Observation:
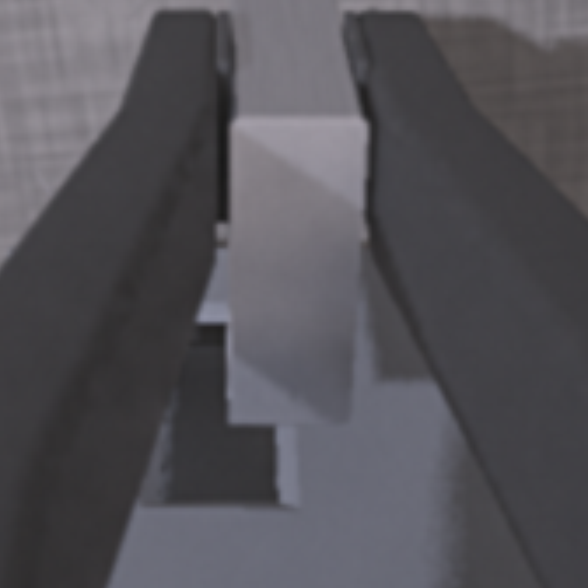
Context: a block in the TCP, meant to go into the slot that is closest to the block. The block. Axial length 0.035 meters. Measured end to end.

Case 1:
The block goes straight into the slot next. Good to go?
Not yet. Move the block 7.0 mm left and 2.0 mm farther from the camera. Then slide it straight in.
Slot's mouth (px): (221, 394)
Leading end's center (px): (282, 330)
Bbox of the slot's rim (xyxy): [158, 310, 280, 496]
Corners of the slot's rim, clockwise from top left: (172, 310), (272, 310), (280, 496), (158, 495)
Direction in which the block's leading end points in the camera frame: [0.00, 0.92, 0.40]
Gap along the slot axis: 10.6 mm
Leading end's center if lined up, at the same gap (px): (221, 319)
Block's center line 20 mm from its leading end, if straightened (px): (286, 173)
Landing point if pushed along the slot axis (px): (280, 405)
